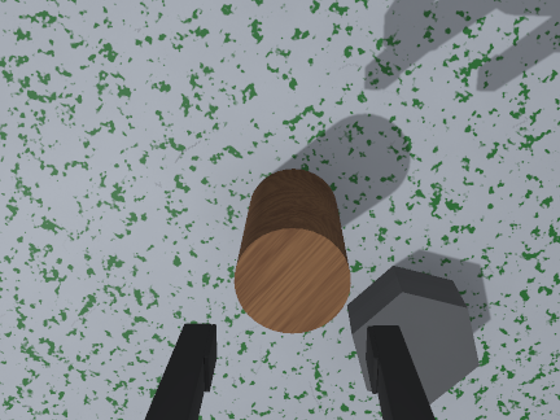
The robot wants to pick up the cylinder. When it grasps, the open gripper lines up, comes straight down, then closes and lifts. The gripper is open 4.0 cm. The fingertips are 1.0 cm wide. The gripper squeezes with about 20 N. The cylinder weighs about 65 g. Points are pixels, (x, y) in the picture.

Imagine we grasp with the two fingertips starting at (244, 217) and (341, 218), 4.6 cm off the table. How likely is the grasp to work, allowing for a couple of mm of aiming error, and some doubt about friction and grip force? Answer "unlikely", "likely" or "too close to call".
too close to call
